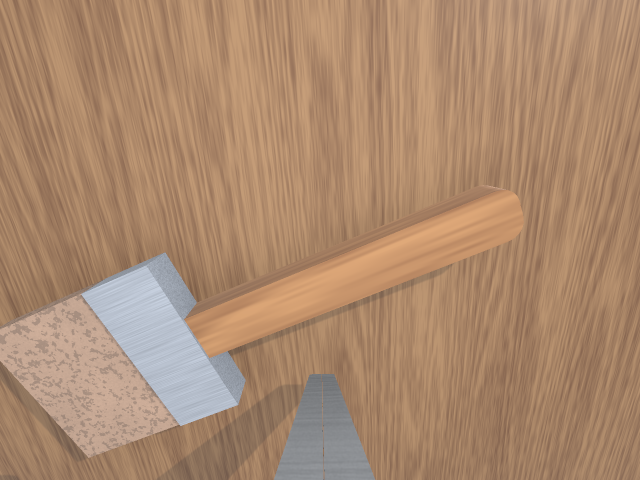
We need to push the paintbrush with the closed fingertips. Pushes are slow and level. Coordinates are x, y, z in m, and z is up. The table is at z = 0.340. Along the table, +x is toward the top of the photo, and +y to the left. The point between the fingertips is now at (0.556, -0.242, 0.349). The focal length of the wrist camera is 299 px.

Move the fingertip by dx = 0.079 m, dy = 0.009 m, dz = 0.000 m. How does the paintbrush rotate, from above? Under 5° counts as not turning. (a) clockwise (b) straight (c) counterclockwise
c
